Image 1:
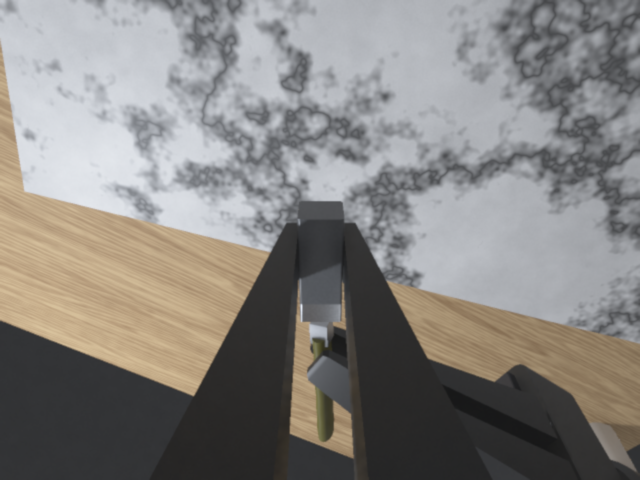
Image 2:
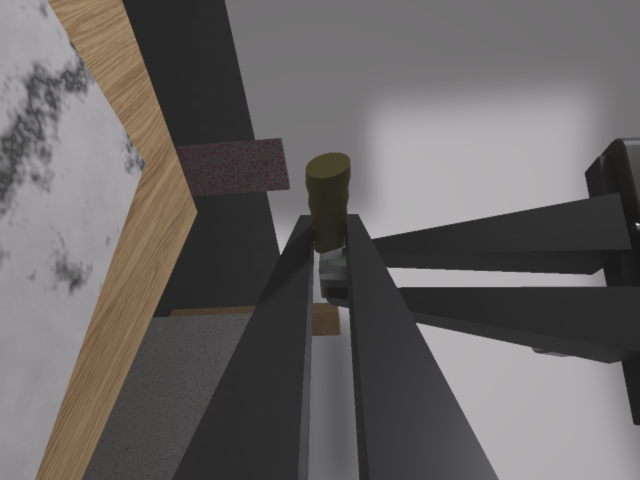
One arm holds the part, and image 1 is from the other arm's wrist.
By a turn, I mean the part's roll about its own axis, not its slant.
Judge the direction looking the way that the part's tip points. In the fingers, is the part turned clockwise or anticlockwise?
Anticlockwise

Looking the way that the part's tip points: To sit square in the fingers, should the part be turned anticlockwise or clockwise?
Clockwise

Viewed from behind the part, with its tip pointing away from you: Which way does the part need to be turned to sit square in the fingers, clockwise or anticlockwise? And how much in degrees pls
17° clockwise

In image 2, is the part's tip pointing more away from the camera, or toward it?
Away

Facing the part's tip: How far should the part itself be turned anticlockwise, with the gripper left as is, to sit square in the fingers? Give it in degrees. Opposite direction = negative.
+17
